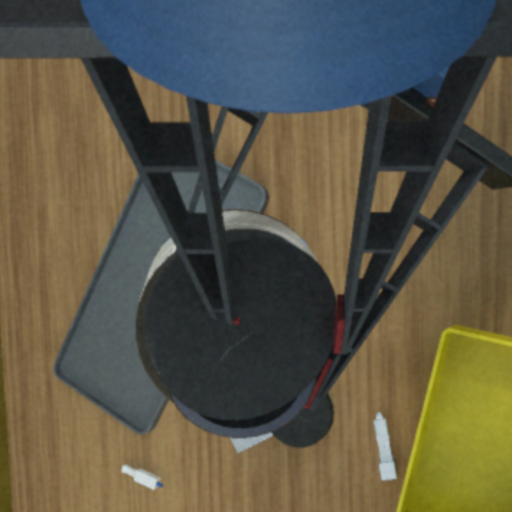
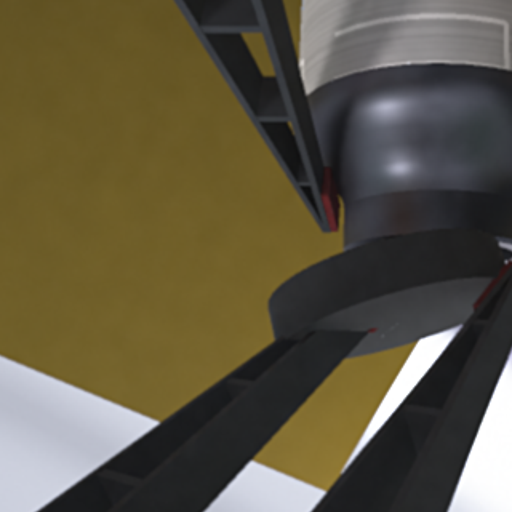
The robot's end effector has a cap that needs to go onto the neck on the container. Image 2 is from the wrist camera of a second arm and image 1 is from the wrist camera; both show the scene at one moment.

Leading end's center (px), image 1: (237, 320)
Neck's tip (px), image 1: (242, 374)
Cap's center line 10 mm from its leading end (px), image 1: (248, 332)
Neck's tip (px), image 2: (438, 255)
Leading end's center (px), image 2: (386, 278)
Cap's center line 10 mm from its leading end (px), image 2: (396, 316)
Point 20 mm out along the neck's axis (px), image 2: (438, 327)
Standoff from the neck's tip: 9.2 mm
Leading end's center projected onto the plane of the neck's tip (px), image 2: (386, 242)
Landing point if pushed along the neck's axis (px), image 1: (237, 309)
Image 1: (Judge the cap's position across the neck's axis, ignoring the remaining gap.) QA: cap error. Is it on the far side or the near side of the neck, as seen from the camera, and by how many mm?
Near side, 24.0 mm
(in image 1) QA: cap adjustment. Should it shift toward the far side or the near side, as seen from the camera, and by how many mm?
Far side, 24.0 mm
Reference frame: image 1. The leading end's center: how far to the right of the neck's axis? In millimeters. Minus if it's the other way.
-0.1
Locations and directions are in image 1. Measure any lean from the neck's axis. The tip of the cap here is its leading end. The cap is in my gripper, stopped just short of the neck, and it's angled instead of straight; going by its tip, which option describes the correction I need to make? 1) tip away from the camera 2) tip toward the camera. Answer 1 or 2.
1
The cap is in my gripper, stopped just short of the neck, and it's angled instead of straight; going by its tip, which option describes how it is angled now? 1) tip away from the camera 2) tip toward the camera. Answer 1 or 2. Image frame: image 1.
2
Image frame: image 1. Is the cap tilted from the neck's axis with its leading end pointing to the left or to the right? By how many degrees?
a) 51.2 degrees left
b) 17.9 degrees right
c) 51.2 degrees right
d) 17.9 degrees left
d
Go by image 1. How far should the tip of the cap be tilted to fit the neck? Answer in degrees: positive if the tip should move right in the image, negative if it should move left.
+17.9°
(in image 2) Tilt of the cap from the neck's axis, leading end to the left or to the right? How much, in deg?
Left, 16.1 degrees
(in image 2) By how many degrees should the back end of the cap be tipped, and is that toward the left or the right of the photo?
16.1°, toward the left.
